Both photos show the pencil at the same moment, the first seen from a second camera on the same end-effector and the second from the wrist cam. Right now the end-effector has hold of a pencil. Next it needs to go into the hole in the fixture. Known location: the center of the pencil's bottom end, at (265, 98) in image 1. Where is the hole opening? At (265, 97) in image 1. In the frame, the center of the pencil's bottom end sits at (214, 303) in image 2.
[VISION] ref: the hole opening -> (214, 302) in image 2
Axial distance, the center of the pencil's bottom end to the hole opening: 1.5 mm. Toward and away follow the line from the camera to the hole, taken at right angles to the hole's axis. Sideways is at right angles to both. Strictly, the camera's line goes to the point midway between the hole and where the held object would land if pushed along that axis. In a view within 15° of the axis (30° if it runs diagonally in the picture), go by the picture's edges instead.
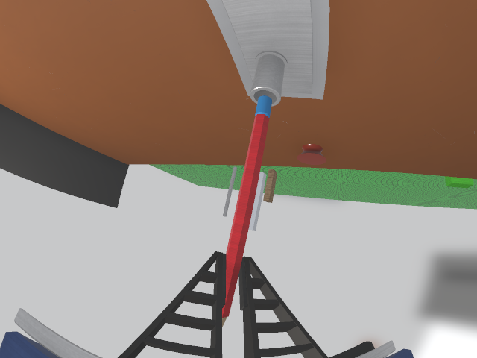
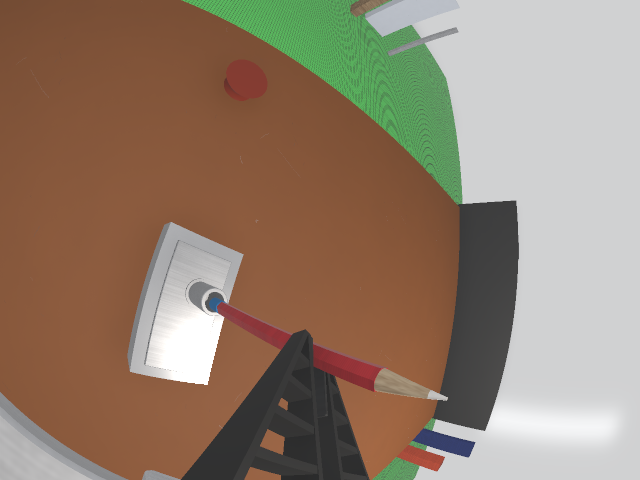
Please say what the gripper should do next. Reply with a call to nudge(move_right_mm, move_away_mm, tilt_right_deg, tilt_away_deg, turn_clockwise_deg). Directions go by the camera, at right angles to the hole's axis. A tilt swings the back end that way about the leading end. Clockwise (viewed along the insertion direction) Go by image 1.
nudge(-0.3, 0.8, 0, 0, 0)
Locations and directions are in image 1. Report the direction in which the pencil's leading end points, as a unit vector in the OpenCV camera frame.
[0.21, -0.95, 0.23]
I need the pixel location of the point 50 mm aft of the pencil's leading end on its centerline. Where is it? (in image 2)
(255, 326)
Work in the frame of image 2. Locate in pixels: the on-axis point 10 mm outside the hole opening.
(220, 305)
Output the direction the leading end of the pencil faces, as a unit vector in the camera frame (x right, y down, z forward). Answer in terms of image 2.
[-0.71, 0.01, 0.71]
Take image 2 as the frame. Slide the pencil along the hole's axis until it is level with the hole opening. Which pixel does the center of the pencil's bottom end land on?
(213, 303)
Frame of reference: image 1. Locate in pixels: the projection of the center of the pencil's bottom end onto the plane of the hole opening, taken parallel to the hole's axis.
(265, 96)
